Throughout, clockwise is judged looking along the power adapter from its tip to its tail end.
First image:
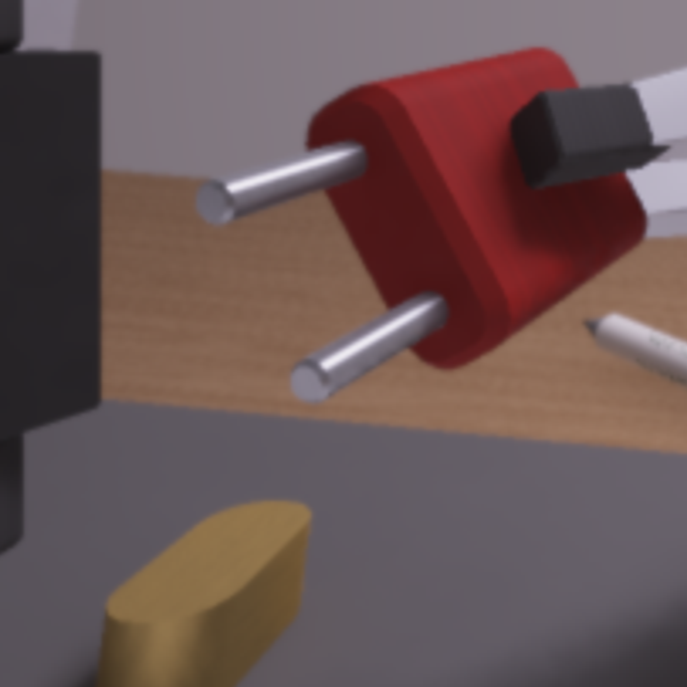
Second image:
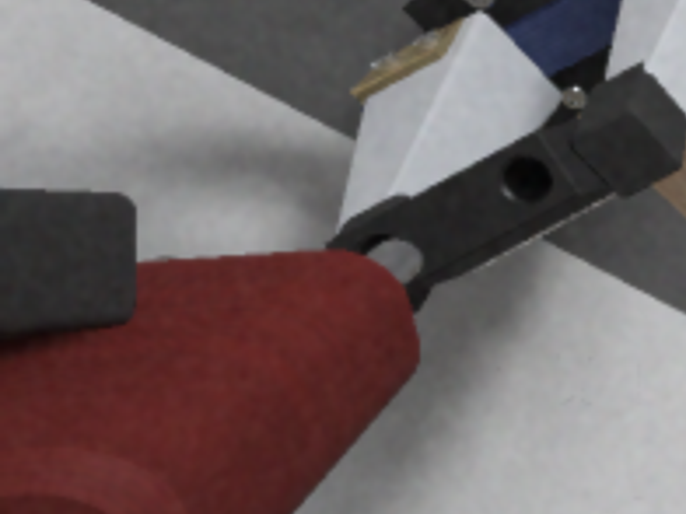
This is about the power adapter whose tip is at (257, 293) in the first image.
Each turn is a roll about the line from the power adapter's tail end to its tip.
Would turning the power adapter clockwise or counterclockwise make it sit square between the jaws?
counterclockwise

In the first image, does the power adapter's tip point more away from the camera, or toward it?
toward

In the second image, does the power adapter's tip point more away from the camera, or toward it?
away

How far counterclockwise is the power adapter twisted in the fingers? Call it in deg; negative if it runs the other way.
-5
